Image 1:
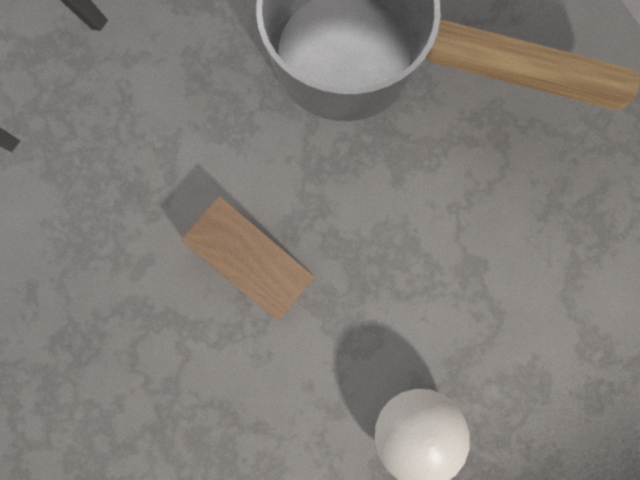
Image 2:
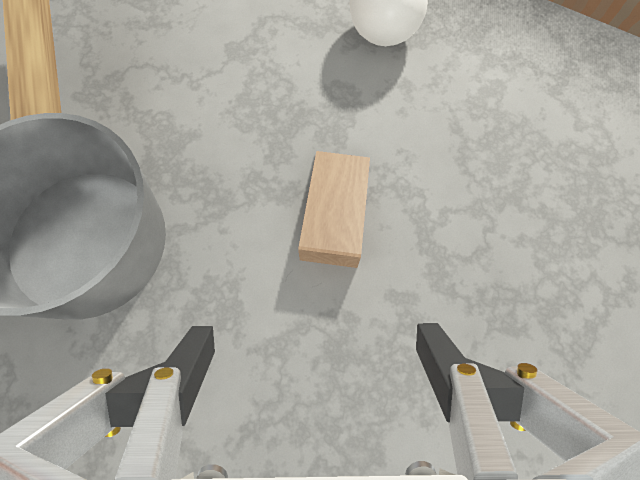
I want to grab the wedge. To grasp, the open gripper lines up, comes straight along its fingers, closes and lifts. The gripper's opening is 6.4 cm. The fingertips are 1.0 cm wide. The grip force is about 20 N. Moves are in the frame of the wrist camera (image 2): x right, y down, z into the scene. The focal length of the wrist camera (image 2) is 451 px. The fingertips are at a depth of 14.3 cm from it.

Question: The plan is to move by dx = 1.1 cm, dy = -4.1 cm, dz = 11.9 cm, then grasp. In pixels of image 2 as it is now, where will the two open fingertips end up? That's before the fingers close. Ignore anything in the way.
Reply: (281, 222) and (392, 221)

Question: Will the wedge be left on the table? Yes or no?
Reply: Yes
